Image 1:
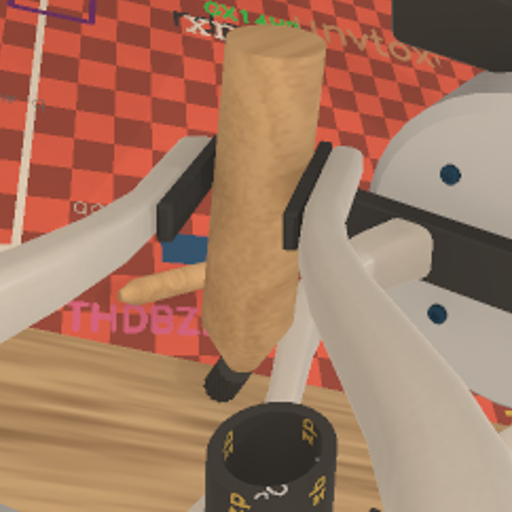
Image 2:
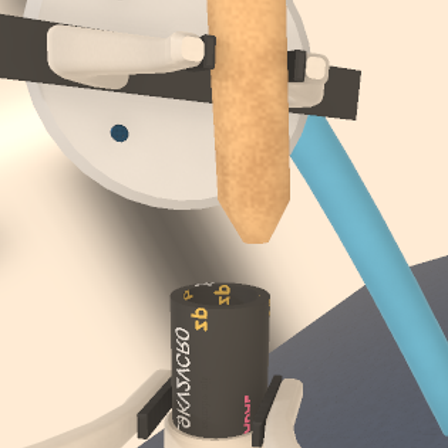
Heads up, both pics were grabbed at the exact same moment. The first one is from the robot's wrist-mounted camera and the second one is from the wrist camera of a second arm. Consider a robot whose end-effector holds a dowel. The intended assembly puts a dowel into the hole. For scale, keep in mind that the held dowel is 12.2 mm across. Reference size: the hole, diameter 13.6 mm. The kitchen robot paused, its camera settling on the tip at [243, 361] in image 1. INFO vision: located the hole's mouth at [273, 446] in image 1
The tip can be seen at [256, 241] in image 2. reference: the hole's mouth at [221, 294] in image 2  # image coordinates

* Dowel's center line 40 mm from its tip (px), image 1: [271, 94]
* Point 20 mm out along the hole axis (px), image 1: [278, 321]
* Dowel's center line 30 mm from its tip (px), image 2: [248, 56]
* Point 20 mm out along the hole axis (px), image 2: [221, 183]
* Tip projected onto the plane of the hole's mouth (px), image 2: [254, 298]
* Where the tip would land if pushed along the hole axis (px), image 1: [241, 424]
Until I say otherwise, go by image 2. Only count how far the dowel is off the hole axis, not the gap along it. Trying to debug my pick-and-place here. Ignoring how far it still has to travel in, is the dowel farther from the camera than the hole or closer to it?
Closer
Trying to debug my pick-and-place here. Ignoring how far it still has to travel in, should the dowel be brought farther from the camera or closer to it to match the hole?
Farther
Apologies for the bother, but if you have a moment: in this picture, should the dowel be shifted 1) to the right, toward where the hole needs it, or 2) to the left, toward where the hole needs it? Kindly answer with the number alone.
2
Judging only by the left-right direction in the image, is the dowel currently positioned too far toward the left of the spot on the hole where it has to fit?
No
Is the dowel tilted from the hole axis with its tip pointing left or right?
Right
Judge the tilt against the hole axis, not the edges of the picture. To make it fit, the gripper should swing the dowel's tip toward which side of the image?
Left
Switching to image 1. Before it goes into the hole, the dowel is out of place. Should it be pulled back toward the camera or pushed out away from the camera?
Pulled back
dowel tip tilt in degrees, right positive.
-3
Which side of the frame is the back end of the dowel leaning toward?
Right
